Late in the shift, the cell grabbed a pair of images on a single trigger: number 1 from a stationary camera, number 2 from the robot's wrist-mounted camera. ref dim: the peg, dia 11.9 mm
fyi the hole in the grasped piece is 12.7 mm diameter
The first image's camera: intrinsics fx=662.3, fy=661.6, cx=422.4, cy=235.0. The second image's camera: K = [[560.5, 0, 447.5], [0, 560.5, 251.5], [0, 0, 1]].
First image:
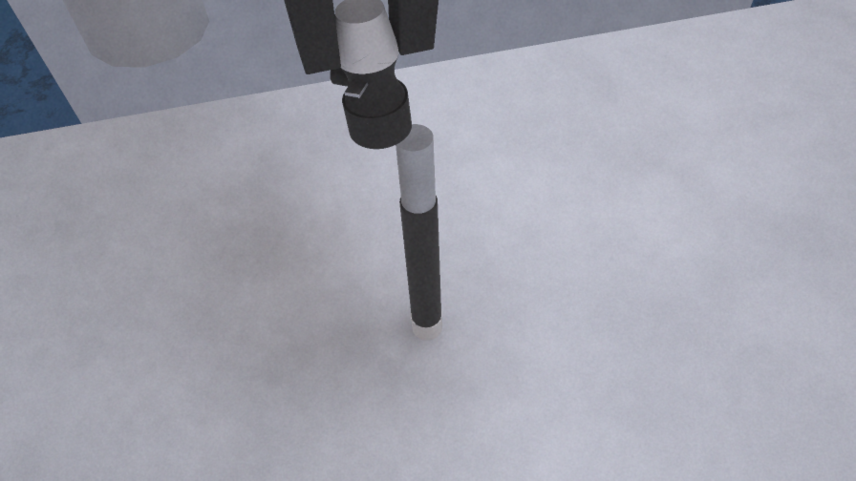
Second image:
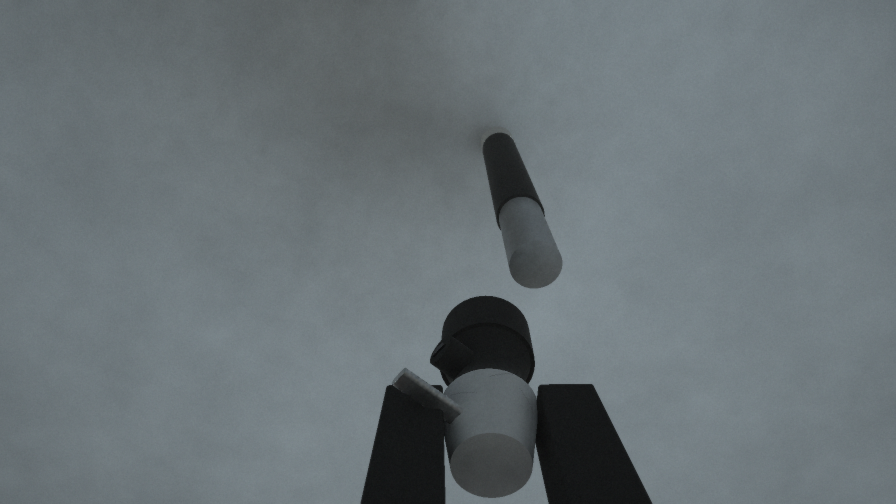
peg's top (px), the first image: [414, 137]
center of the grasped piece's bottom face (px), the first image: [380, 128]
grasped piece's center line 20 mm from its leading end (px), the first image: [370, 69]
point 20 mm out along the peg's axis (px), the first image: [410, 86]
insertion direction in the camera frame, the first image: [0.04, 0.61, 0.79]
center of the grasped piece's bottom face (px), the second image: [485, 334]
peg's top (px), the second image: [535, 265]
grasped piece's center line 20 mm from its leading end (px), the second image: [488, 393]
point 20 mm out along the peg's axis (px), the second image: [550, 310]
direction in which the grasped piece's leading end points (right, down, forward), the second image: [0.04, -0.37, 0.93]
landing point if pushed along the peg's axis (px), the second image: [481, 297]
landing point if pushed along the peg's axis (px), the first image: [385, 165]
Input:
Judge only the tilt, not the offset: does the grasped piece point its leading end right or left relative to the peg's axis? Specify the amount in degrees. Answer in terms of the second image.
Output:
1 degree right
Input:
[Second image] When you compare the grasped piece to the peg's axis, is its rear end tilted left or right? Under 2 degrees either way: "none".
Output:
none
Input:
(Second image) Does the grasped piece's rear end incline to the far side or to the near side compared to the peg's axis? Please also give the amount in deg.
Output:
3 degrees to the near side
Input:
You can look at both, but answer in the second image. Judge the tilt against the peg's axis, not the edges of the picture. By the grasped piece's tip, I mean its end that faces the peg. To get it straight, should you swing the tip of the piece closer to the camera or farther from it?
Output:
closer
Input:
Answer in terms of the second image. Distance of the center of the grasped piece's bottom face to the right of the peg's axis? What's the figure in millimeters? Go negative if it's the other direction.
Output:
-13
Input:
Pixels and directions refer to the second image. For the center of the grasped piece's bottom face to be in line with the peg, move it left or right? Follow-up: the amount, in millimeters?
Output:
13 mm right
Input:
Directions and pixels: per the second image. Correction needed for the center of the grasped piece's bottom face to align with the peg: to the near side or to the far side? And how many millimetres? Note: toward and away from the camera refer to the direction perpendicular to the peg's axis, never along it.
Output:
6 mm to the near side
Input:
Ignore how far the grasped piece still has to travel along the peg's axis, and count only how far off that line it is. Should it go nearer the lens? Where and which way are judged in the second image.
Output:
Yes
